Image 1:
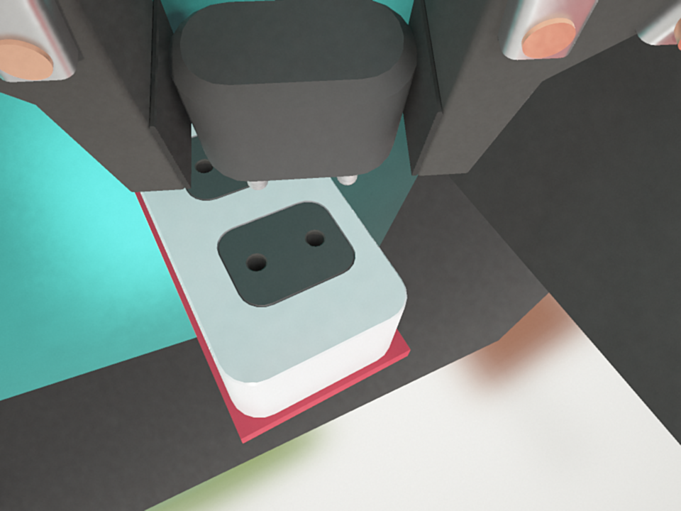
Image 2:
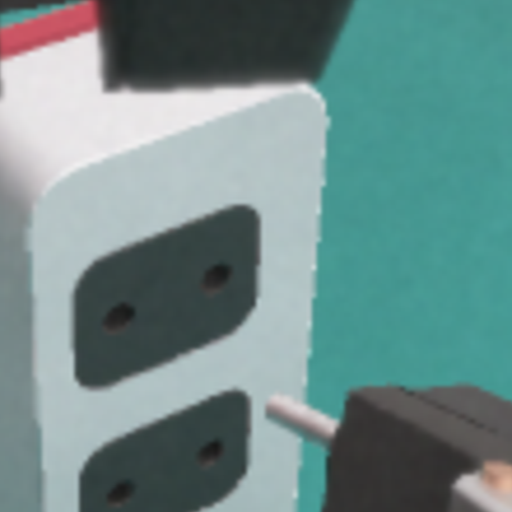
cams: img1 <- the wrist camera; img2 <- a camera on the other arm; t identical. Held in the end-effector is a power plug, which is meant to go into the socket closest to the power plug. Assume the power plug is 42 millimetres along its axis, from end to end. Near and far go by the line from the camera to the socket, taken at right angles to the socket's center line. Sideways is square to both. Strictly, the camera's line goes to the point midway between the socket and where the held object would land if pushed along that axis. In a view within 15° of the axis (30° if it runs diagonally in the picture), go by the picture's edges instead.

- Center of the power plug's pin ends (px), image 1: (302, 179)
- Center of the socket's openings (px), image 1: (286, 250)
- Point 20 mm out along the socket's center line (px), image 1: (284, 207)
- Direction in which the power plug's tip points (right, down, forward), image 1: [-0.04, 0.29, 0.96]
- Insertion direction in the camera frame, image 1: [-0.06, 0.54, 0.84]
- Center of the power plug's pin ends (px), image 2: (319, 401)
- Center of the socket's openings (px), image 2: (168, 298)
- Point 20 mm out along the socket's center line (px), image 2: (236, 368)
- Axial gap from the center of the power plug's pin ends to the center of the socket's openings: 41 mm
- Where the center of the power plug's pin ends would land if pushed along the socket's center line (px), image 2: (168, 250)
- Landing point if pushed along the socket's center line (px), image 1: (302, 276)

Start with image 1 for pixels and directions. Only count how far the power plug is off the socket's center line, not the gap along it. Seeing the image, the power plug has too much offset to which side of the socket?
The right

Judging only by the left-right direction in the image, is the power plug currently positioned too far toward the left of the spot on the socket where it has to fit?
No

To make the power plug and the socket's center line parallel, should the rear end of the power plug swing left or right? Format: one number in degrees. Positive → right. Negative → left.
2

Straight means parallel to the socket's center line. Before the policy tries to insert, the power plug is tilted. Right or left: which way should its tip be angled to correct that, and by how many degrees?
Left, 2 degrees

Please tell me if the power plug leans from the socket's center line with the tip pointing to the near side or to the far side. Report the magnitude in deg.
16 degrees to the far side

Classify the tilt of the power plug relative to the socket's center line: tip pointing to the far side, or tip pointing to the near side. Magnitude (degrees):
16 degrees to the far side

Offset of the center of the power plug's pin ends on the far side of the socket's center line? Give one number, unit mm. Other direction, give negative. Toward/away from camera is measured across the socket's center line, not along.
-9

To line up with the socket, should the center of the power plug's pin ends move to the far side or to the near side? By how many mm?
9 mm to the far side

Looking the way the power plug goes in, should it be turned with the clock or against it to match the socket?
Against it
